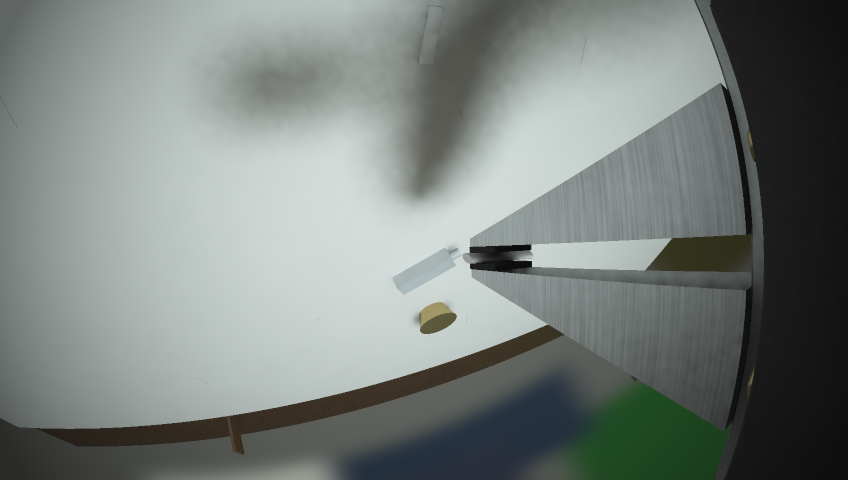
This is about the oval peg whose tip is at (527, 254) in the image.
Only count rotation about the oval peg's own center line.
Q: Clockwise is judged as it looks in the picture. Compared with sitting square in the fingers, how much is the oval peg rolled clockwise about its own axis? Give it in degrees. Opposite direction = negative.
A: 16

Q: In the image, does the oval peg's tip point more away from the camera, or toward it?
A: away

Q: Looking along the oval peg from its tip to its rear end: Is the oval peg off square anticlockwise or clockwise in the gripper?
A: anticlockwise
